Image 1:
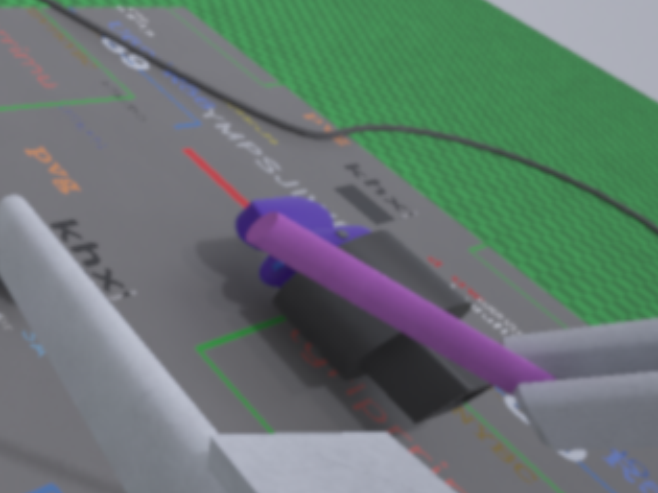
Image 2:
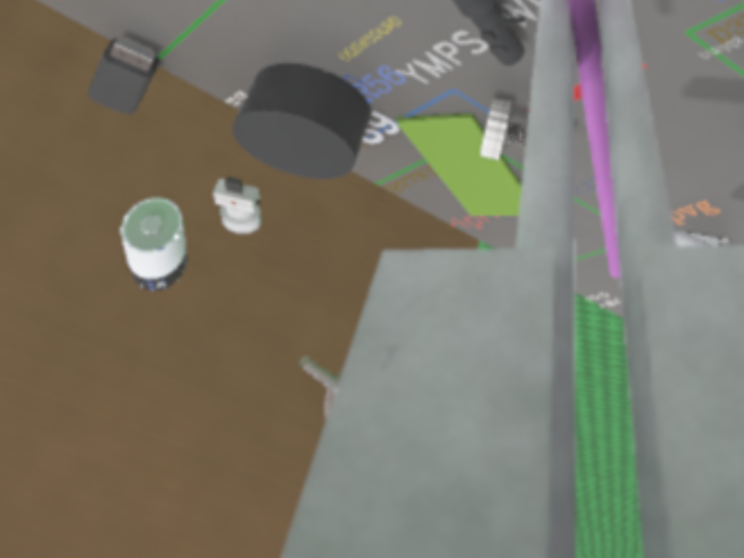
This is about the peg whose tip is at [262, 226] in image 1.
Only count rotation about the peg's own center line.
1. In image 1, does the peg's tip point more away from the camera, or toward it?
toward
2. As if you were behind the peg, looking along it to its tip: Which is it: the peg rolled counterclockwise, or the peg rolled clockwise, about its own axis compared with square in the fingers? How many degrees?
clockwise, 20°
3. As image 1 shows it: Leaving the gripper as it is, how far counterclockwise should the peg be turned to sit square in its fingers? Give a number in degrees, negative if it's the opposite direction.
-20
